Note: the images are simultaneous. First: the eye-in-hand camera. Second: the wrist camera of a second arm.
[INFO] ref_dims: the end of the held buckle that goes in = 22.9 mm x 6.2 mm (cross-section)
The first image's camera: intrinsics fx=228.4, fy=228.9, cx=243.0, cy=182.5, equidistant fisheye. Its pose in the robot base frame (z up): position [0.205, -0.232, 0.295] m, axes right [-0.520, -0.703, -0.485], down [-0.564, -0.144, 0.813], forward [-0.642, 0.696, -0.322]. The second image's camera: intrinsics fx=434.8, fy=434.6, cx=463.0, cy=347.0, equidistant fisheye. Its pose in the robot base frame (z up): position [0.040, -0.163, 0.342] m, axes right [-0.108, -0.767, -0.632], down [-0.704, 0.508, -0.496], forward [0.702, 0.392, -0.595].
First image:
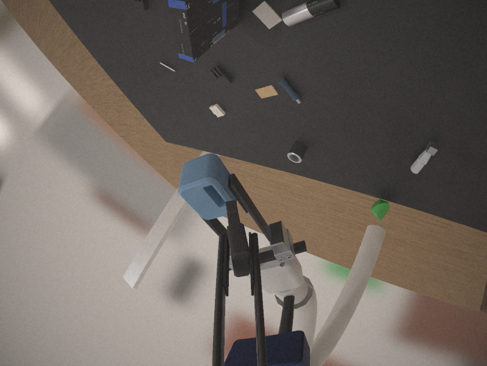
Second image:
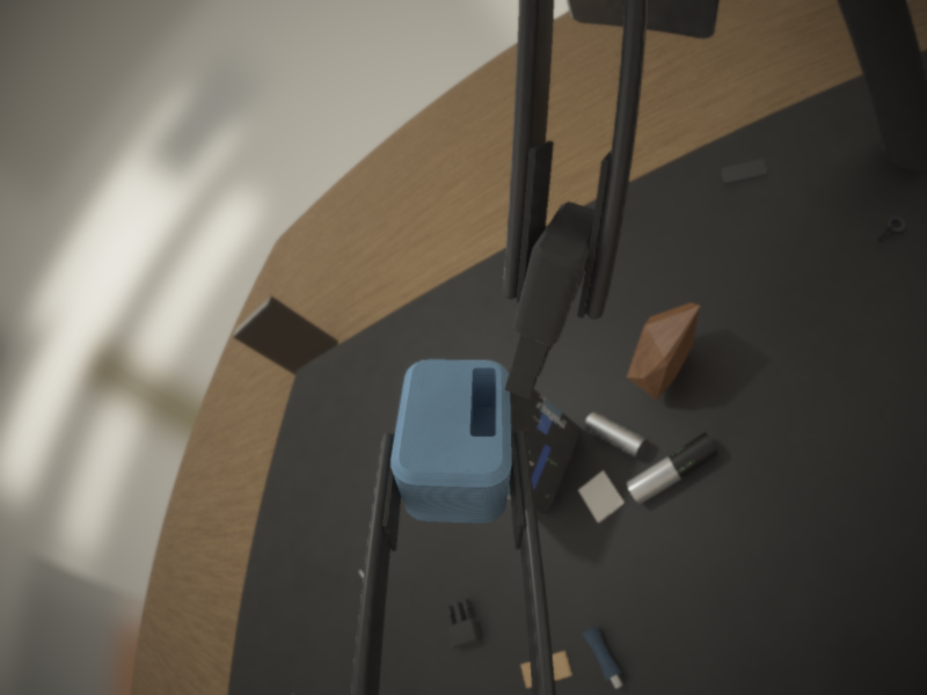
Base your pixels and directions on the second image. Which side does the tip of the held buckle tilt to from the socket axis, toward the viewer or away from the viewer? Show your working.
Tip at (530, 366)
30 mm back along its center line: (562, 261)
If it were straight, that would be at (541, 262)
The difference has a component of 3.8 px away from the viewer
At about 2.82 px/mm, that's 3.8 / 2.82 = 1.3 mm
Its back end leans asin(1.3 / 30) = 2° that way, so its tip points toward the viewer
Answer: Toward
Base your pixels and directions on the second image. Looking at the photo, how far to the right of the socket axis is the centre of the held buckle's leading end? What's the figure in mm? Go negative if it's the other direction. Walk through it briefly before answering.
Tip at (530, 366), socket at (483, 400)
Gap along the axis ≈ 15.4 mm
Pushed straight in, it lands at (525, 404)
Its miss has a component of 41.7 px to the right
Scale that way ≈ 3.71 px/mm
Offset = 41.7 / 3.71 = 11.2 mm
Answer: 11.2
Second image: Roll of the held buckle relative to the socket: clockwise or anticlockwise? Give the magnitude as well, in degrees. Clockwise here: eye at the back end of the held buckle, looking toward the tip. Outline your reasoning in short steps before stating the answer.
Across its tip, its midline runs from (518, 361) to (542, 370)
Matched to the socket, that would run from (517, 364) to (542, 367)
So it's rolled about 21° clockwise
Answer: 21° clockwise
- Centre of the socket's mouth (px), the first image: (215, 196)
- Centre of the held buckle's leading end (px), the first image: (231, 212)
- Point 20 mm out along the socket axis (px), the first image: (214, 221)
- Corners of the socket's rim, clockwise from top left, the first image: (202, 187), (211, 184), (227, 205), (219, 207)
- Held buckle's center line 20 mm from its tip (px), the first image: (236, 238)
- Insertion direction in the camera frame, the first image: [-0.05, -0.73, 0.68]
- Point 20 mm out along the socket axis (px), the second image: (484, 348)
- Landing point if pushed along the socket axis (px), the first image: (231, 193)
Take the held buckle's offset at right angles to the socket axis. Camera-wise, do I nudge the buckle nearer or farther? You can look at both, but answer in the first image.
farther
